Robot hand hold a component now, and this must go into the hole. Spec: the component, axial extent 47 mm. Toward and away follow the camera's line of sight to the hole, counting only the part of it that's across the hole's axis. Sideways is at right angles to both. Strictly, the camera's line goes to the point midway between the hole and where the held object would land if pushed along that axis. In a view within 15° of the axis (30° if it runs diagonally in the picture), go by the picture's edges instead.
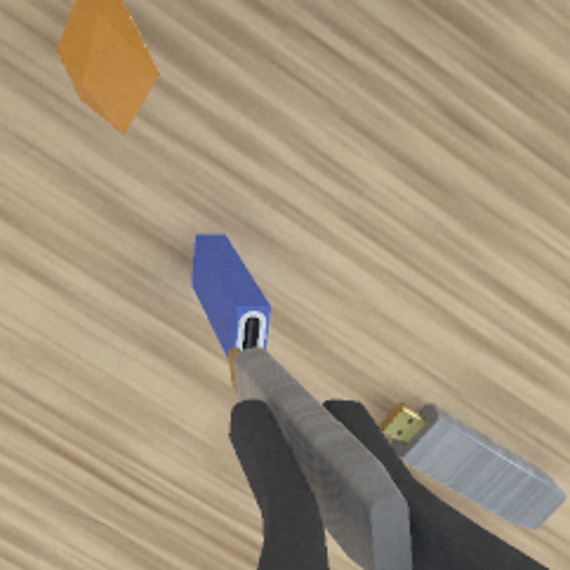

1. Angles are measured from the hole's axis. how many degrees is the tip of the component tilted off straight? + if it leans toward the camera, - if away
-4°

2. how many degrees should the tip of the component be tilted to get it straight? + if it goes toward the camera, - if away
+4°

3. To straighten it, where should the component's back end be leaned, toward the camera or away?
It should be leaned away from the camera.

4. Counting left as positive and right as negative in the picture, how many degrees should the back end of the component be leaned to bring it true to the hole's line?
10°

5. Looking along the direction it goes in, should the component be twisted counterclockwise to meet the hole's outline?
No.

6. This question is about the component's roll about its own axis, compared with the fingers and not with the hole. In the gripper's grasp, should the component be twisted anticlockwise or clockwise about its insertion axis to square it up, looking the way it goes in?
Clockwise

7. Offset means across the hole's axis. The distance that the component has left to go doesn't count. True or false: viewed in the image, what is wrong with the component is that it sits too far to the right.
False
